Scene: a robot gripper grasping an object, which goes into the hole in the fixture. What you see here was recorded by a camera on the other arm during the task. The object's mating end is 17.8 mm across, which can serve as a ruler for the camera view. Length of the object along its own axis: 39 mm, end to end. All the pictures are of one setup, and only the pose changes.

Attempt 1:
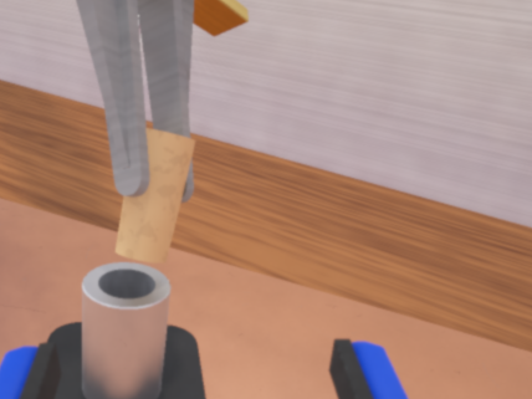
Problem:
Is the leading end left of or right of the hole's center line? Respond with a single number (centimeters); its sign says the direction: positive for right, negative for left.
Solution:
0.39
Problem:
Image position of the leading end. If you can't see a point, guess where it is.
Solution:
(140, 256)
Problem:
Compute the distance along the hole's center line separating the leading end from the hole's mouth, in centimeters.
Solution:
0.77 cm

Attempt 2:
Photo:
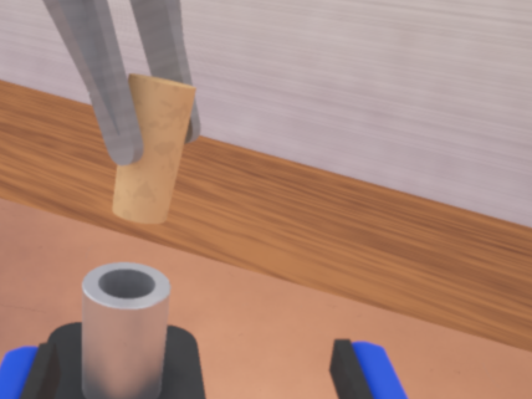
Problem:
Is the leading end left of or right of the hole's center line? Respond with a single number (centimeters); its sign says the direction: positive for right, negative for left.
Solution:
0.27
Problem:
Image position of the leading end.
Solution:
(139, 214)
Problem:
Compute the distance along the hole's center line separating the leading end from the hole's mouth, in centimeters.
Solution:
2.30 cm

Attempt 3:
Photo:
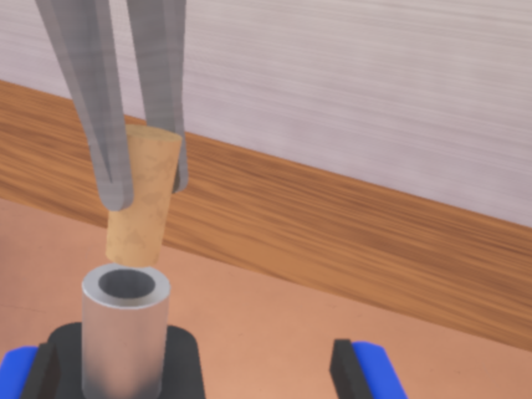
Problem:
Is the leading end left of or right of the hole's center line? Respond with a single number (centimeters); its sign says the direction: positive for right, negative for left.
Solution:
0.12
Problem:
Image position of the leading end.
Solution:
(132, 256)
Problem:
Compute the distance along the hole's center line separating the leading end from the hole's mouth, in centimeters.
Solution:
0.87 cm

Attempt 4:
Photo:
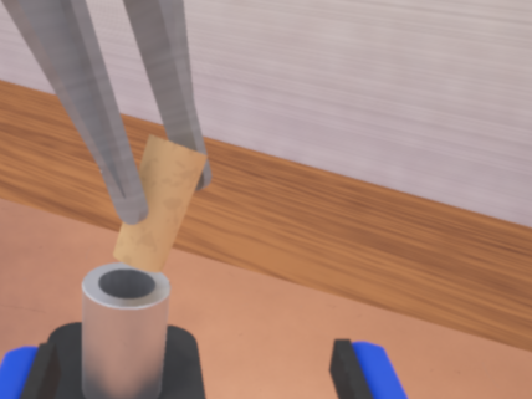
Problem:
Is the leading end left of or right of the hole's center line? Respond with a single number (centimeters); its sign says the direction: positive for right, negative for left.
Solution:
0.31
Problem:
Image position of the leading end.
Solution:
(137, 262)
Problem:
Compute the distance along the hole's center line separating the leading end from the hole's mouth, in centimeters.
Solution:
0.59 cm

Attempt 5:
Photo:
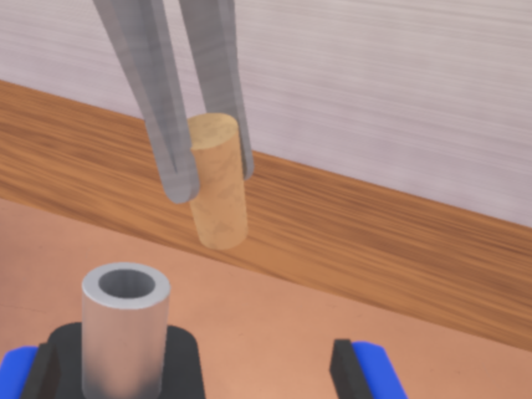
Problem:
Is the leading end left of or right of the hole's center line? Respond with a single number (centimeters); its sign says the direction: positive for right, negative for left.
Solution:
2.95
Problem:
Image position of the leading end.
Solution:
(223, 232)
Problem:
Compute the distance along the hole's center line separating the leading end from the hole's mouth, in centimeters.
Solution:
1.40 cm

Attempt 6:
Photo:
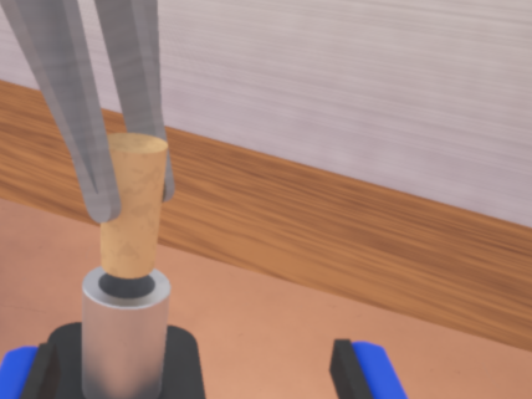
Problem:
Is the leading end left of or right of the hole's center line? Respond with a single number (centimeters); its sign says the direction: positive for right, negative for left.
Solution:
0.00
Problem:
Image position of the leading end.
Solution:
(127, 264)
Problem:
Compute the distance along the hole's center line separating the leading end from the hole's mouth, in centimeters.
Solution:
0.68 cm

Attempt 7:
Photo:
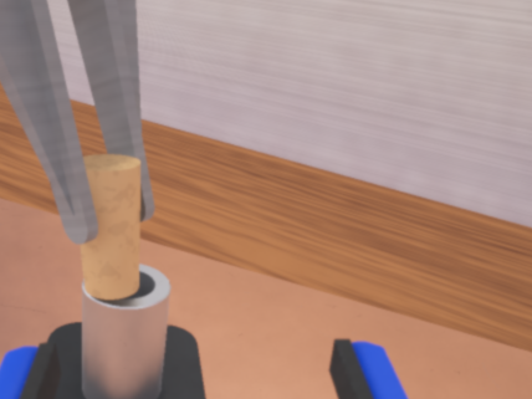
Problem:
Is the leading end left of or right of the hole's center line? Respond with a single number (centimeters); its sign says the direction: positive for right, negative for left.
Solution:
-0.46
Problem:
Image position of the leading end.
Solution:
(112, 286)
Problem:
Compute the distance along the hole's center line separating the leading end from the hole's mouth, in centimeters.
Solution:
0.13 cm

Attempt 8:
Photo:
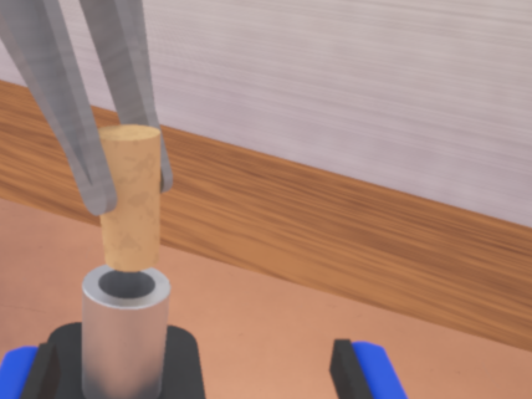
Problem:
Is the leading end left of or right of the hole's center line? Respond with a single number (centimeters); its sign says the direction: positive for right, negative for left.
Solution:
0.13
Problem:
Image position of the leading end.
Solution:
(132, 259)
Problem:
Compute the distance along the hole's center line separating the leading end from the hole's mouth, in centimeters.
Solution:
0.95 cm
